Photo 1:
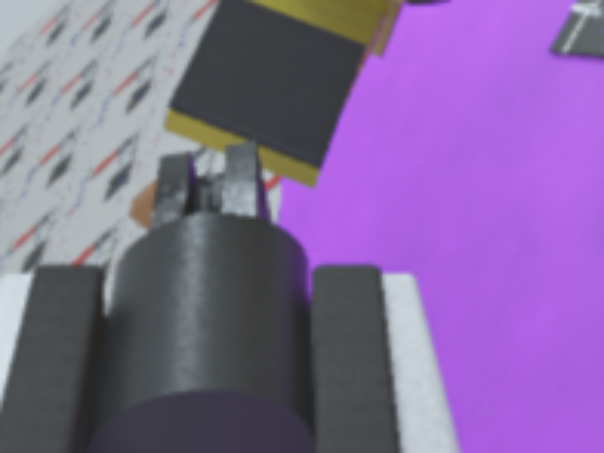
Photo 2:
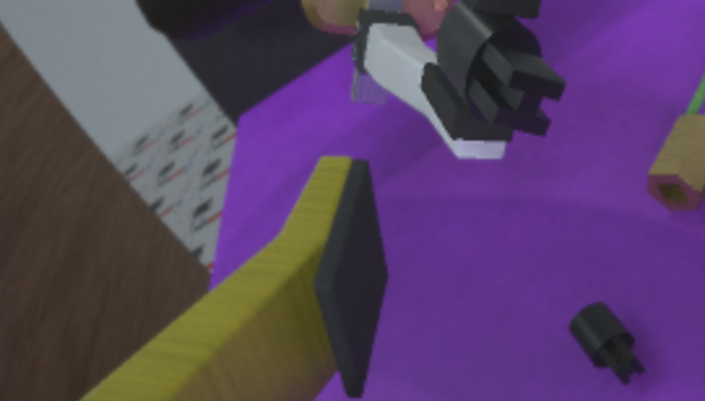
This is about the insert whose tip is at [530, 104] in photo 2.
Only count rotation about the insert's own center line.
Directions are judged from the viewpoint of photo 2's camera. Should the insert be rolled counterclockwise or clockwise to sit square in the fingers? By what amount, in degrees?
10° counterclockwise
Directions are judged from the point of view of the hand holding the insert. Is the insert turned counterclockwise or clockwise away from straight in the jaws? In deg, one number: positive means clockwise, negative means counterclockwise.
-10
